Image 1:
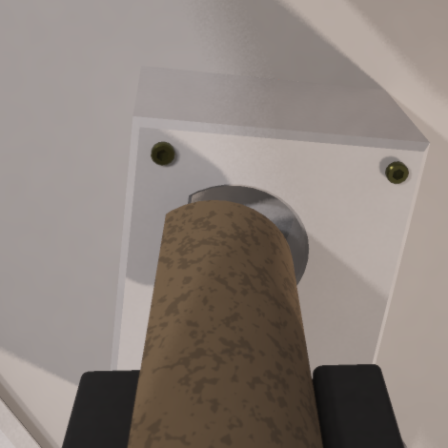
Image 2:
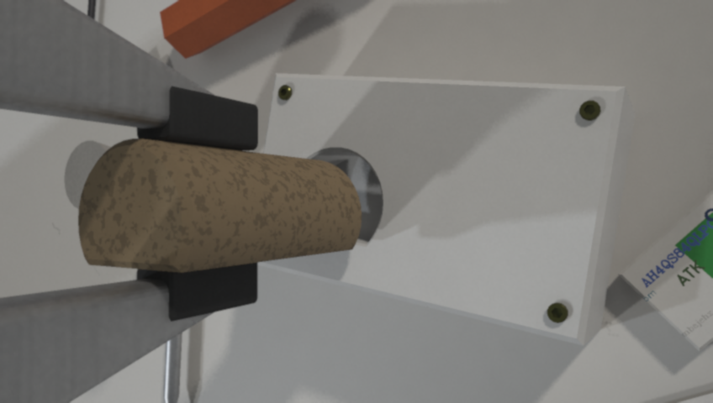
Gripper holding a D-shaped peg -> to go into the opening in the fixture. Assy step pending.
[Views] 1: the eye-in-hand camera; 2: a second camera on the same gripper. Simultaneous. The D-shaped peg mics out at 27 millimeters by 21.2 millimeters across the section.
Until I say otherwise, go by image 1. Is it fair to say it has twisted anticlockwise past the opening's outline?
Yes
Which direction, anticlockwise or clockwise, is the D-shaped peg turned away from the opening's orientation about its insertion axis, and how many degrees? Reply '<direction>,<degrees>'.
anticlockwise,8
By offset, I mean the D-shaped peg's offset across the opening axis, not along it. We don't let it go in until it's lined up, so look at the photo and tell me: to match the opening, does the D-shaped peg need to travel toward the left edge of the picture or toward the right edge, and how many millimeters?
Toward the right edge, 2.9 mm
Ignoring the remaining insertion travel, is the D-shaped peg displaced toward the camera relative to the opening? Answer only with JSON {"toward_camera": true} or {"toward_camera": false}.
{"toward_camera": true}
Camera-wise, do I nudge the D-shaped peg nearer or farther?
farther
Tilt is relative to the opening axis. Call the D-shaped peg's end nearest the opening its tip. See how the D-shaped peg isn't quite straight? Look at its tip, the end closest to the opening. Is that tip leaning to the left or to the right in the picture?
Right
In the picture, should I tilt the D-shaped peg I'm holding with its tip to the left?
Yes
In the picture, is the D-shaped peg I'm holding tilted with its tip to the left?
No
